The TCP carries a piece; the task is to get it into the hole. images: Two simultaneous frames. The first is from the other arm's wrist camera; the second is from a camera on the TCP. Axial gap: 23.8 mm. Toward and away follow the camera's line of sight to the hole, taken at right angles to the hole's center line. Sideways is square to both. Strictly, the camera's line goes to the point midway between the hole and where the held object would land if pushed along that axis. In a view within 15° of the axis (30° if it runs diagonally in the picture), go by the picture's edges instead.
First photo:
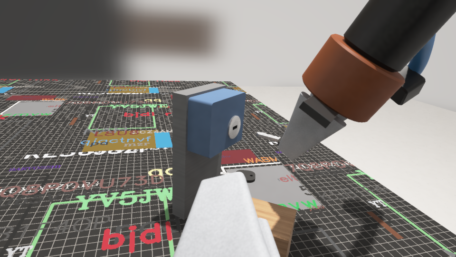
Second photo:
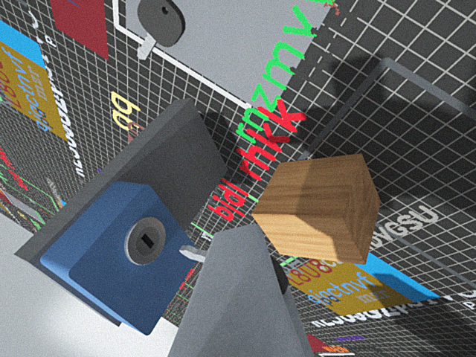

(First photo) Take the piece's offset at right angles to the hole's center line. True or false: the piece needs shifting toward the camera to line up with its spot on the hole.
True
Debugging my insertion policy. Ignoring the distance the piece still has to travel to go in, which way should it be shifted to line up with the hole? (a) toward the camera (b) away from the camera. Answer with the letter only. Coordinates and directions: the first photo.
a
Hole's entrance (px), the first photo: (234, 127)
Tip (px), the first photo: (257, 133)
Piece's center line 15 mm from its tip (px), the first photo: (271, 137)
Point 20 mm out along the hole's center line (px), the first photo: (253, 132)
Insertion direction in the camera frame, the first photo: [-0.84, -0.23, 0.48]
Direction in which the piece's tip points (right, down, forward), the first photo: [-0.85, -0.23, 0.48]
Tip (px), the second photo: (181, 249)
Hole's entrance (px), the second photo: (147, 241)
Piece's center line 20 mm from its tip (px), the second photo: (217, 259)
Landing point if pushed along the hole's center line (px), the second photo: (147, 239)
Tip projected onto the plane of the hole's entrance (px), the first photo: (235, 127)
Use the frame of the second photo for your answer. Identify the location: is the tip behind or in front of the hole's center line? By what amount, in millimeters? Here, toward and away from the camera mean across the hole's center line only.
0.7 mm in front
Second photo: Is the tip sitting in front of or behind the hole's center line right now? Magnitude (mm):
0.7 mm in front
